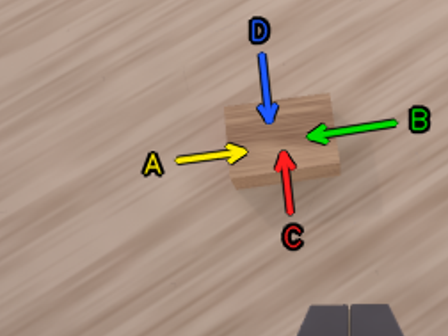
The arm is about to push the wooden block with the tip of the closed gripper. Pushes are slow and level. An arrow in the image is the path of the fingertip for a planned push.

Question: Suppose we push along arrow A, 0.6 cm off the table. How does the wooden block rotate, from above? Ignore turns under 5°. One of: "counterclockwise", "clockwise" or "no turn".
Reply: no turn
